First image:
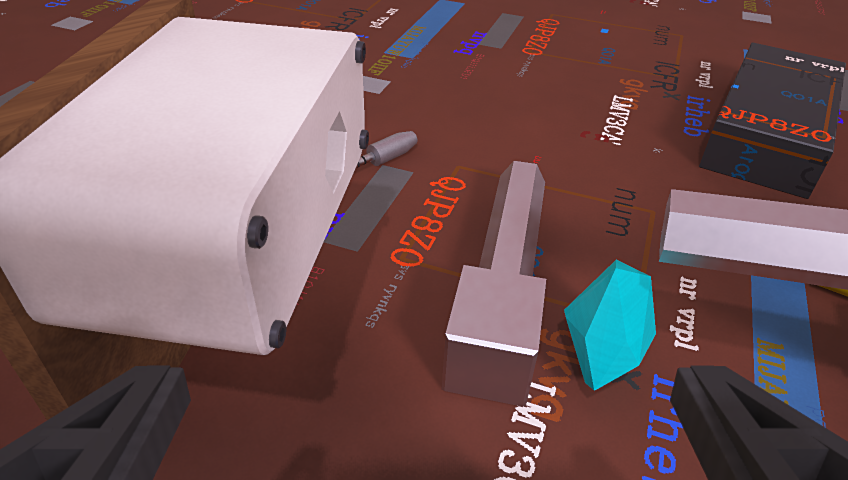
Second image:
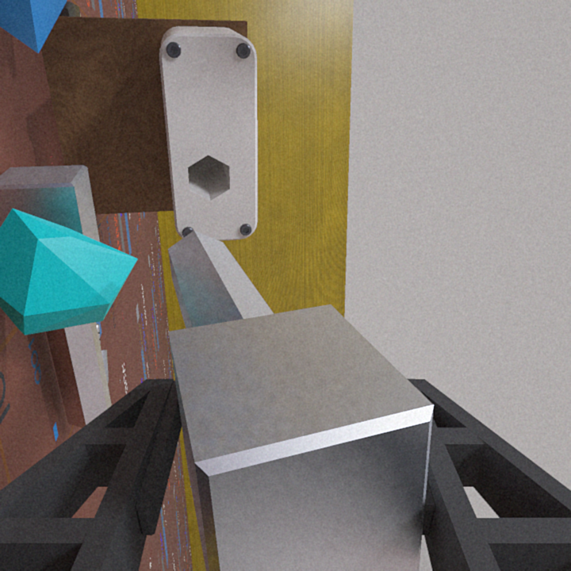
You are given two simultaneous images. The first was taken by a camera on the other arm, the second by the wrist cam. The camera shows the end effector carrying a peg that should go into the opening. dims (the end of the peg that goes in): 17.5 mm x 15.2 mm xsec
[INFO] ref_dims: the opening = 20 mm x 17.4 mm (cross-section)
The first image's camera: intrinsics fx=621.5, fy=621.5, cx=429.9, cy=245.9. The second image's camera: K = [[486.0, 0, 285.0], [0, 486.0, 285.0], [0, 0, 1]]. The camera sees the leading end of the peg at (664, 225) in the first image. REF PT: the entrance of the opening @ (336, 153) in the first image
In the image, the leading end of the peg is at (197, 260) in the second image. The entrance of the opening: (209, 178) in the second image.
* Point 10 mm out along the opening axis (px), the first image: (376, 157)
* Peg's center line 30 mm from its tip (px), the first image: (806, 244)
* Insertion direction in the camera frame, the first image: [-0.99, -0.12, 0.09]
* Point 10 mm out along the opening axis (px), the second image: (211, 186)
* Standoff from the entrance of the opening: 79.9 mm
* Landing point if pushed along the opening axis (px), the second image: (188, 173)
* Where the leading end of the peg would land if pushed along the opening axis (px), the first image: (336, 187)
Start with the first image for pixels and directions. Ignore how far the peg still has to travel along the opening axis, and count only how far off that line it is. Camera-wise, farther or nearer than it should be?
Farther
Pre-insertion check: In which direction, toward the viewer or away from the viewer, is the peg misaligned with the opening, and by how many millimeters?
Away from the viewer, 2.7 mm
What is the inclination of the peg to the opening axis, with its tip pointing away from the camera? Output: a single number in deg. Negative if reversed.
11
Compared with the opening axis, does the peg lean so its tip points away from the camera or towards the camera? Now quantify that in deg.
Away, 11 deg
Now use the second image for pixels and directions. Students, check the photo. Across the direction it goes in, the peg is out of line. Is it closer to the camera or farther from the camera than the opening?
Closer
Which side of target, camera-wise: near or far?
Near.
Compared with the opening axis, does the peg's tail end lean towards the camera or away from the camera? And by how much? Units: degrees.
Towards, 9 deg
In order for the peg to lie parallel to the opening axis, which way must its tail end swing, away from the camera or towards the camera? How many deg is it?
Away, 9 deg
